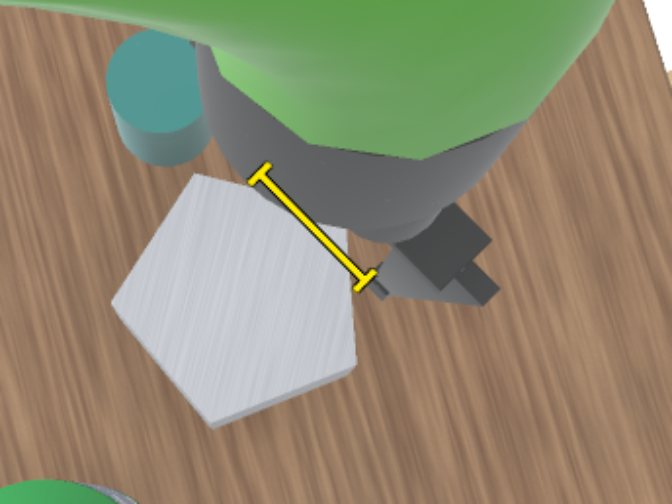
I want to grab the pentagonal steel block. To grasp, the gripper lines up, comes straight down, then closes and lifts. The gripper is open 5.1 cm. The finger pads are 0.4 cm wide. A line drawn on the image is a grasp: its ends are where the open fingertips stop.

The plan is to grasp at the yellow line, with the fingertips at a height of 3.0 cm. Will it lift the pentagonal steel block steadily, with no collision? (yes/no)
no
